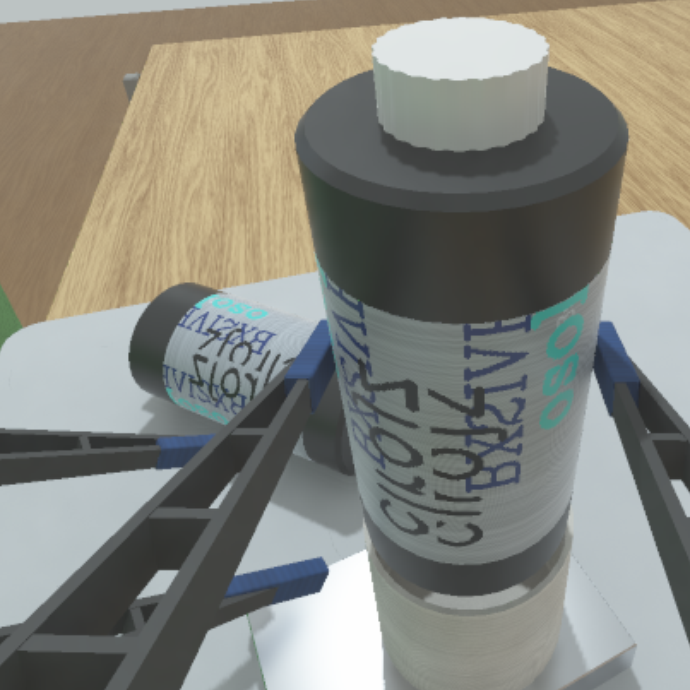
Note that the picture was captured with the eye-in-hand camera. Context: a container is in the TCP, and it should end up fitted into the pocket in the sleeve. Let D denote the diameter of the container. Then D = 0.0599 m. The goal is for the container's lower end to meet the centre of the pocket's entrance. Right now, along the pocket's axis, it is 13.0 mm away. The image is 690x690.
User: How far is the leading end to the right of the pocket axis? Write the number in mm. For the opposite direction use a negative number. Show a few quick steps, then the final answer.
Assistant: Leading end at (466, 498), pocket at (468, 512)
Gap along the axis ≈ 13.0 mm
Pushed straight in, it lands at (466, 525)
Its miss has a component of 1.8 px left
Scale that way ≈ 3.24 px/mm
Offset = 1.8 / 3.24 = 0.6 mm
Answer: -0.6
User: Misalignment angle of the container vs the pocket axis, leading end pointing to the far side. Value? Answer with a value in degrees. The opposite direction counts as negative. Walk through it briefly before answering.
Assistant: If it were straight, the container would be seen about 36° from end-on
It's seen about 33° from end-on
Its rear end leans 36 - 33 = 3° to the near side, so its leading end points to the far side
Answer: 3
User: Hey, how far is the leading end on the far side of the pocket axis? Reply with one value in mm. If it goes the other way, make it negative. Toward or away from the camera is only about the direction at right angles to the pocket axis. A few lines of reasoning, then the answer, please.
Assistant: Leading end at (466, 498), pocket at (468, 512)
Gap along the axis ≈ 13.0 mm
Pushed straight in, it lands at (466, 525)
Its miss has a component of 12.6 px to the near side
Scale that way ≈ 2.83 px/mm
Offset = 12.6 / 2.83 = 4.5 mm
Answer: -4.5
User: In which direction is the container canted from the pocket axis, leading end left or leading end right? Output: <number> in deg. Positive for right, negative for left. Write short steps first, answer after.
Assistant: Leading end at (466, 498)
50 mm back along its center line: (464, 382)
If it were straight, that would be at (463, 374)
The difference has a component of 0.8 px right
At about 4.01 px/mm, that's 0.8 / 4.01 = 0.2 mm
Its rear end leans asin(0.2 / 50) = 0° that way
Answer: 0
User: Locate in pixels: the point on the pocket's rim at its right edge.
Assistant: (567, 511)
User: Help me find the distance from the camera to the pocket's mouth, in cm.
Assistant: 22.0 cm
